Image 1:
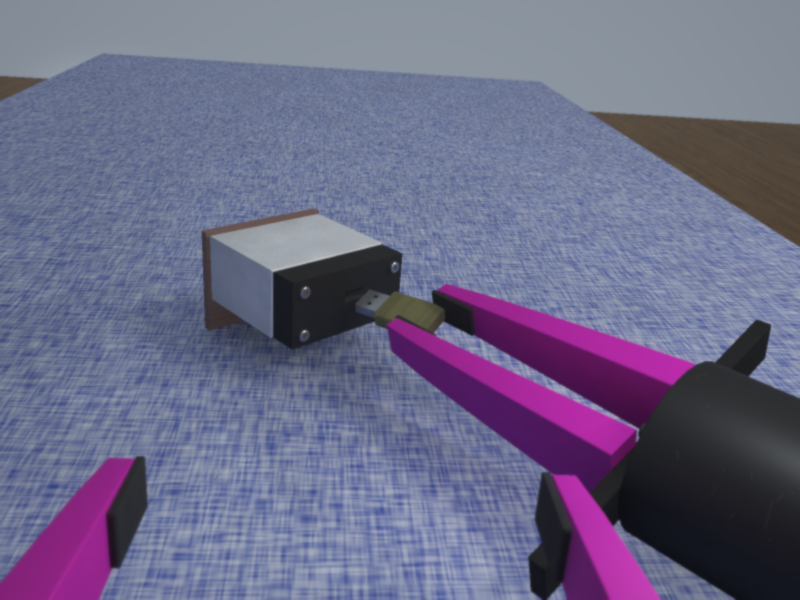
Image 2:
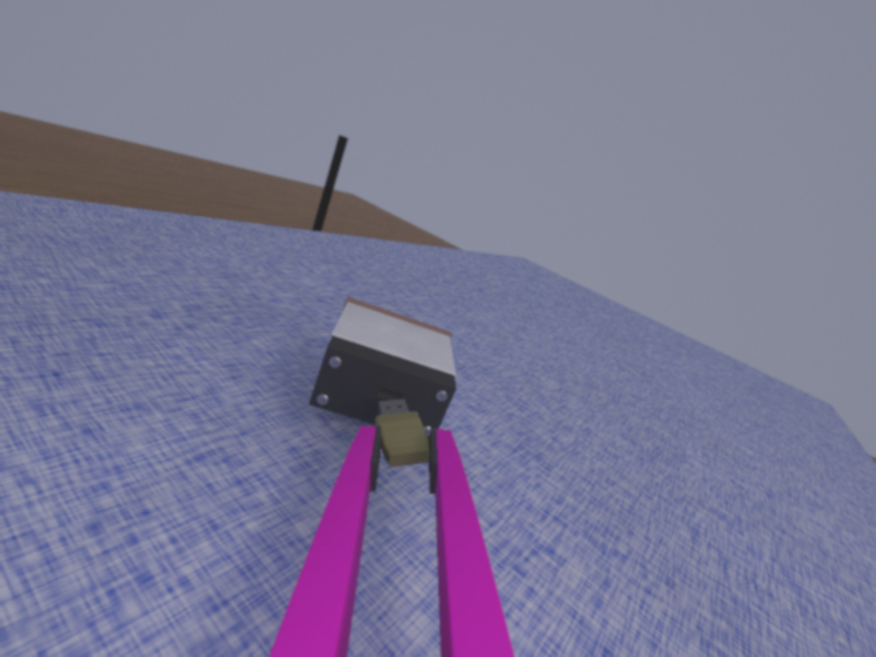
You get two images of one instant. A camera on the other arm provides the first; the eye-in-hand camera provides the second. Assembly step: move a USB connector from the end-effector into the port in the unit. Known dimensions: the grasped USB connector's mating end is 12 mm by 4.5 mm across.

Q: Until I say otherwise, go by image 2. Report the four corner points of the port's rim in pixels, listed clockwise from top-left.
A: (380, 387), (406, 395), (402, 404), (376, 396)
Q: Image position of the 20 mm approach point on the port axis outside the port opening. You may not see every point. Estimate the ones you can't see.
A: (388, 419)
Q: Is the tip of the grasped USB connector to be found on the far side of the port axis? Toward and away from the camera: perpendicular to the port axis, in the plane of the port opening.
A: yes
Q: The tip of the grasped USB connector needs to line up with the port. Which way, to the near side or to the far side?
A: near side
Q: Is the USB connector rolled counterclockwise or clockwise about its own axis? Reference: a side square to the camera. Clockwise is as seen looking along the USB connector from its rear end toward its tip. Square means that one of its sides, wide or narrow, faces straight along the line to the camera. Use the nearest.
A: clockwise
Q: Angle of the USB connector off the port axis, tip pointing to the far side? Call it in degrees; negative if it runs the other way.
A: -3
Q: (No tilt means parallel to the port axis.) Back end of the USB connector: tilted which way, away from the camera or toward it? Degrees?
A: Away from the camera, 3°
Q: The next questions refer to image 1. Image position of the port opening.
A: (356, 294)
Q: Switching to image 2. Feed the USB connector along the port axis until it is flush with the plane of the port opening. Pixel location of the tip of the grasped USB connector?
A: (391, 400)
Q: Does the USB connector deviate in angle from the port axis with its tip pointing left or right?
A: left
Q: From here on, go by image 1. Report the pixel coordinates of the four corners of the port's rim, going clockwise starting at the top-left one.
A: (345, 292), (367, 285), (366, 296), (345, 302)
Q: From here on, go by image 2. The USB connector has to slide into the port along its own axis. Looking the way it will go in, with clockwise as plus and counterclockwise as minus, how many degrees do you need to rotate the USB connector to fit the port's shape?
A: +17°
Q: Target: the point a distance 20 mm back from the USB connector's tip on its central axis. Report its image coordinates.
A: (400, 430)
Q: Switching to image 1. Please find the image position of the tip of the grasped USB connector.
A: (362, 300)
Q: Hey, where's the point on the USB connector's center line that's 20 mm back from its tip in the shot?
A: (400, 312)
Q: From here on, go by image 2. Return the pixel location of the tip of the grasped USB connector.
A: (391, 404)
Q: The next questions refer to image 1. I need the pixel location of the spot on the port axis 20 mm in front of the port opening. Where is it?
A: (386, 310)
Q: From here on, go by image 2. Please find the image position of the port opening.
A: (391, 396)
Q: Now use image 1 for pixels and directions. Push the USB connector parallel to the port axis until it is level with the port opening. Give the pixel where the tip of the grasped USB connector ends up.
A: (357, 297)
